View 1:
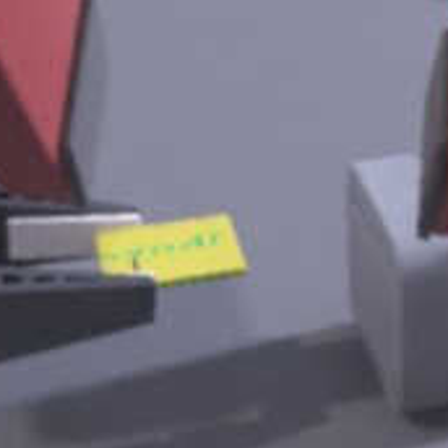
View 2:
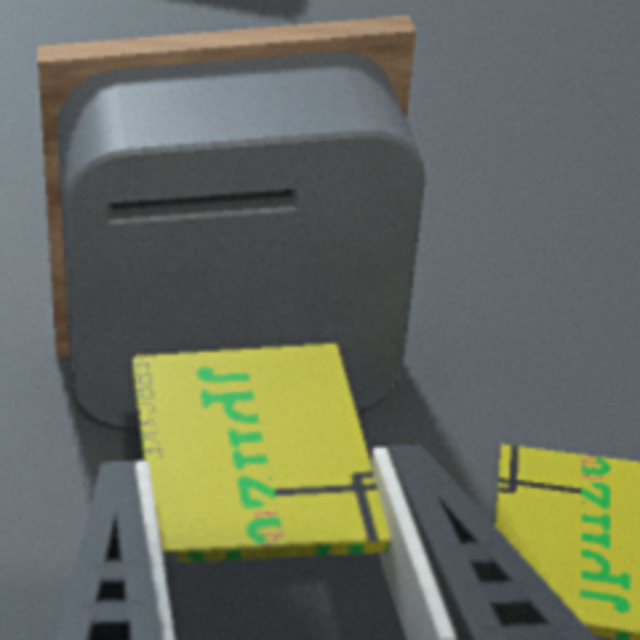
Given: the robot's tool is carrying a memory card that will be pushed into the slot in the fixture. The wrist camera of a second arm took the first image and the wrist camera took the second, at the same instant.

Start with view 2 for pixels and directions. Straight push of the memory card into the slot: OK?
Yes. It's lined up and straight, so guide it straight in.

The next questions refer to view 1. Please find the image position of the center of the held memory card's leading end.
[236, 243]

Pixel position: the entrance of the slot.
[364, 222]

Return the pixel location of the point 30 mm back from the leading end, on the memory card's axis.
[109, 263]

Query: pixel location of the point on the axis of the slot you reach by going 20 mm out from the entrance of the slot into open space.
[283, 236]

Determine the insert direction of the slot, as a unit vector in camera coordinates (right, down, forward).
[0.97, -0.16, 0.17]

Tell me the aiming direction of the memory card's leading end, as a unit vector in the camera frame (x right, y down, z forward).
[0.97, -0.15, 0.17]

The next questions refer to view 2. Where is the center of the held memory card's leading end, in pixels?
[233, 356]

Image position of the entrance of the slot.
[202, 206]

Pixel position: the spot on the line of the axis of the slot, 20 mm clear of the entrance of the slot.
[220, 298]

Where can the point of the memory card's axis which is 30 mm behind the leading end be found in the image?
[270, 538]

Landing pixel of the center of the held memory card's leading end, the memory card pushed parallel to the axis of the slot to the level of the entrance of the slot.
[202, 206]

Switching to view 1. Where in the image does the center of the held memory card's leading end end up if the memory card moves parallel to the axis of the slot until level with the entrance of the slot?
[364, 223]

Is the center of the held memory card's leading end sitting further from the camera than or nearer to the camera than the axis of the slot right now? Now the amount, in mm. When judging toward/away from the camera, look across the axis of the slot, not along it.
0 mm
